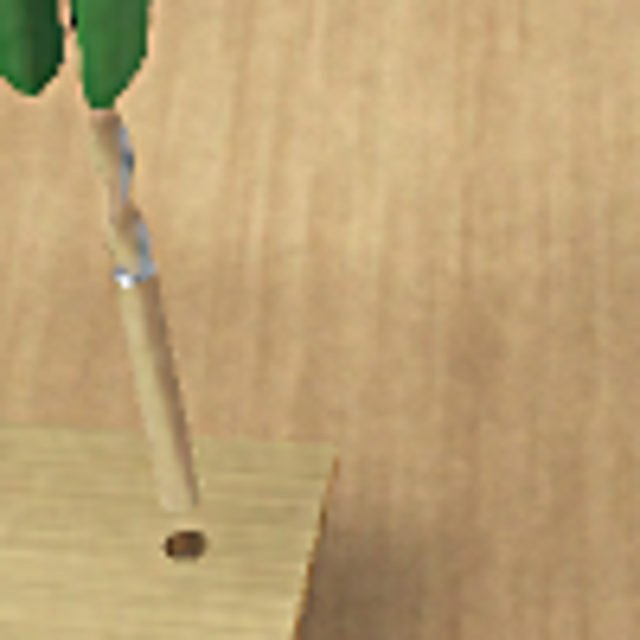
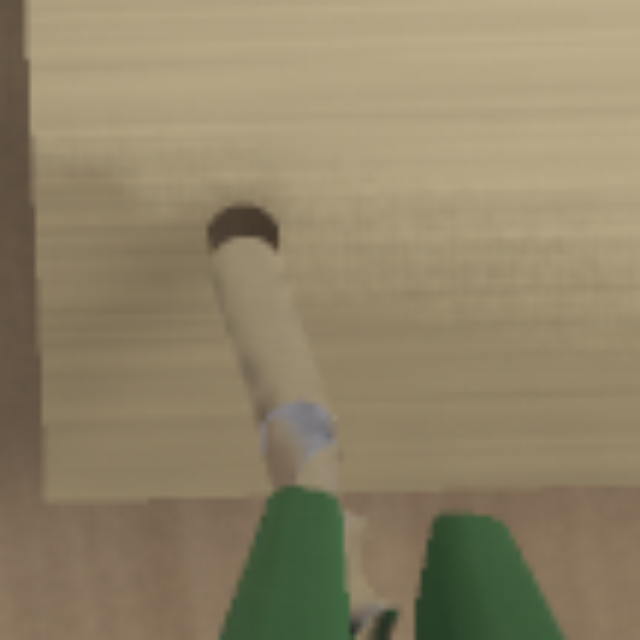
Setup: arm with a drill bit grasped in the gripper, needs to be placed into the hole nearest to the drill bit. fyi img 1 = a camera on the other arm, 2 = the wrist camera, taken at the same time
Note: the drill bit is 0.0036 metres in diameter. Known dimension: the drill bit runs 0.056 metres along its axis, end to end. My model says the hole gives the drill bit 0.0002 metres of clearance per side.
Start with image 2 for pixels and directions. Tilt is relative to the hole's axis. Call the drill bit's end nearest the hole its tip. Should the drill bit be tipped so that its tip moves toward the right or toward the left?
Its tip should move toward the right.

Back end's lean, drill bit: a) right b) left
a
